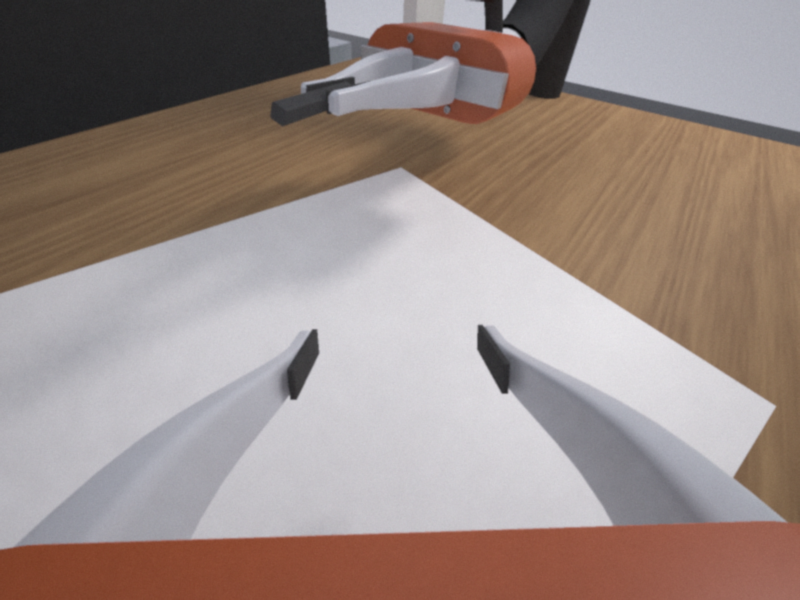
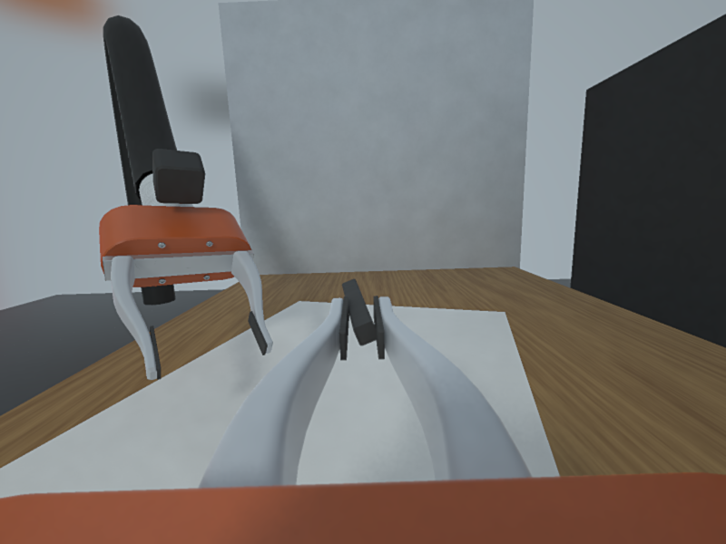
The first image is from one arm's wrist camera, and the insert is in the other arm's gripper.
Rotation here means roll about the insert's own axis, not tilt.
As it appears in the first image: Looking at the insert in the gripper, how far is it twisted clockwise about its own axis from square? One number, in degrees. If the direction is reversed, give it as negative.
20

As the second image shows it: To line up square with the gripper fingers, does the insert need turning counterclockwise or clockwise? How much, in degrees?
Clockwise, 20 deg

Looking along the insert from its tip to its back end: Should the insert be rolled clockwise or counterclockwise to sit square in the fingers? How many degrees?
Counterclockwise, 20 deg

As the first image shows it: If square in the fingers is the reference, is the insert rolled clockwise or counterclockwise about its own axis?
Clockwise
